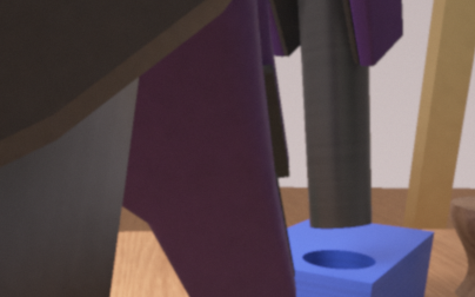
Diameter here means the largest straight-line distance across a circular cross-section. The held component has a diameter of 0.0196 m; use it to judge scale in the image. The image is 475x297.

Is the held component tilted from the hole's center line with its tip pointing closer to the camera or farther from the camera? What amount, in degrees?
5° closer
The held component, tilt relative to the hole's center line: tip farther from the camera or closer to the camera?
Closer
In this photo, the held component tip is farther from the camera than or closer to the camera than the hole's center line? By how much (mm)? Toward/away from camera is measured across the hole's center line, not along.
6 mm closer
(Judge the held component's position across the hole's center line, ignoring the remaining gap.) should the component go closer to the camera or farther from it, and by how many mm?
farther from the camera, 6 mm
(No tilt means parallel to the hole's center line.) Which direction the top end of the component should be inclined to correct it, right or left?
It should be inclined to the right.
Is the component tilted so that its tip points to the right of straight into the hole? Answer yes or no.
yes
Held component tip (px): (340, 224)
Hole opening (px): (338, 259)
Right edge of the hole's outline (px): (375, 261)
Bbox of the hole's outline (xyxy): [302, 249, 375, 269]
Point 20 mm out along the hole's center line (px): (344, 198)
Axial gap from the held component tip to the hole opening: 13 mm
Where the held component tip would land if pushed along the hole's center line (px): (337, 263)
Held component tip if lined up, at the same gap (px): (342, 221)
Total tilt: 8°
